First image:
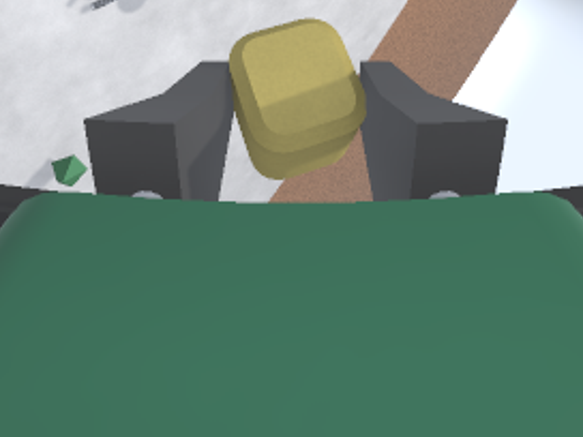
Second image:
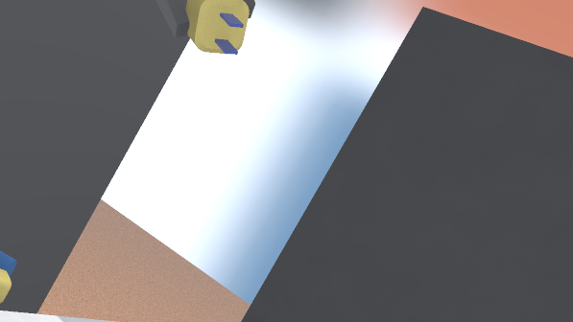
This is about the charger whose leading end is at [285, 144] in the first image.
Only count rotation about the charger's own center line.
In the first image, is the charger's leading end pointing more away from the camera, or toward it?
Away
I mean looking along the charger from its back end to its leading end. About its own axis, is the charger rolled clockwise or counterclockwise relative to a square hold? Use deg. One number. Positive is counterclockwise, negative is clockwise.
19.4
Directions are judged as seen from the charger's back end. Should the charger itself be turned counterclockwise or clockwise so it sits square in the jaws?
Clockwise
